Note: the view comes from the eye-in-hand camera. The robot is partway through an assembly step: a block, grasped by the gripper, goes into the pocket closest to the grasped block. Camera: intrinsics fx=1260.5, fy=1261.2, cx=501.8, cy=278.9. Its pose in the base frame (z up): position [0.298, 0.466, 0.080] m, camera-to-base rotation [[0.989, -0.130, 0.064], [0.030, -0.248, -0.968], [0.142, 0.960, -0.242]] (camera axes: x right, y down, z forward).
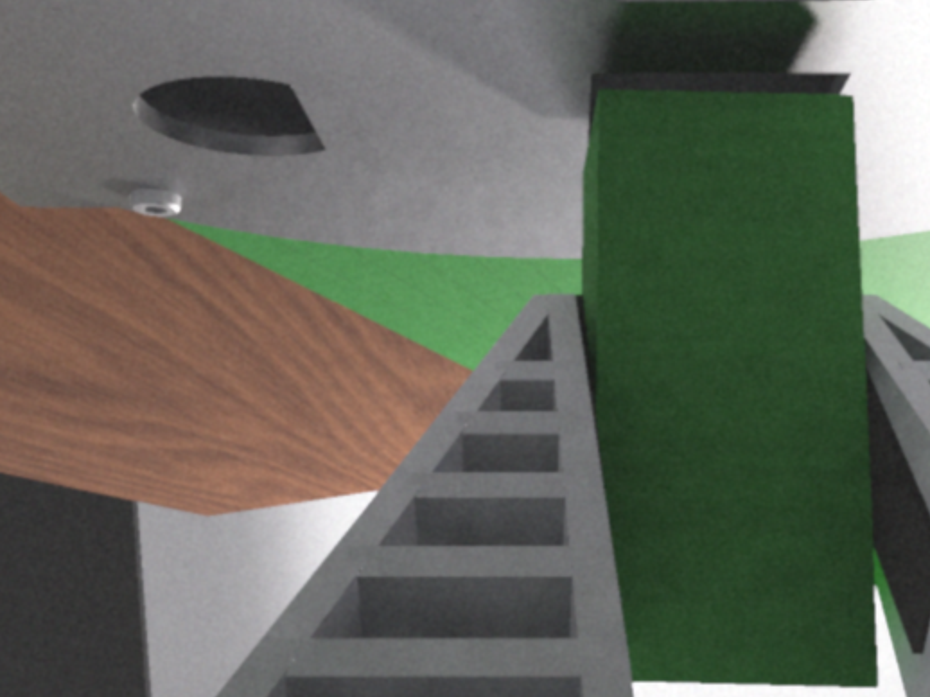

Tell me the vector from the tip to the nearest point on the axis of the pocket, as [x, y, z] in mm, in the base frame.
[0.8, -3.7, 0.1]

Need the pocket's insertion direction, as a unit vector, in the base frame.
[0.16, 0.01, -0.99]

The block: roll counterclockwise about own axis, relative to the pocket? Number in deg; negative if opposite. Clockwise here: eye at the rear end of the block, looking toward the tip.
-3

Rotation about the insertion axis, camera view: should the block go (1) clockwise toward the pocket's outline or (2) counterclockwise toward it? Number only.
2

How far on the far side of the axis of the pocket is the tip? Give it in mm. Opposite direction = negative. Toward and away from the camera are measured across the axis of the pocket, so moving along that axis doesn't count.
-3.8

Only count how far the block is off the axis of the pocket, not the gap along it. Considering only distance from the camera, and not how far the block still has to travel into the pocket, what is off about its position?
It is too close to the camera
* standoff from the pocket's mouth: 2.9 mm
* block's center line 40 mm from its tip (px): [712, 581]
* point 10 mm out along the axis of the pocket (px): [708, 220]

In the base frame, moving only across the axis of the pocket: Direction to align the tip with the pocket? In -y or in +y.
-y
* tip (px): [706, 135]

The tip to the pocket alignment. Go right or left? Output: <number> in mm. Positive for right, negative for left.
0.1
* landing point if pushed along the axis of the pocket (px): [705, 105]

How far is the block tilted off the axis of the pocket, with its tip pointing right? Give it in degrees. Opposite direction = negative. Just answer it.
0
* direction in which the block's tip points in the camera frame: [0.02, -0.97, 0.23]
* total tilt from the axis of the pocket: 0 degrees
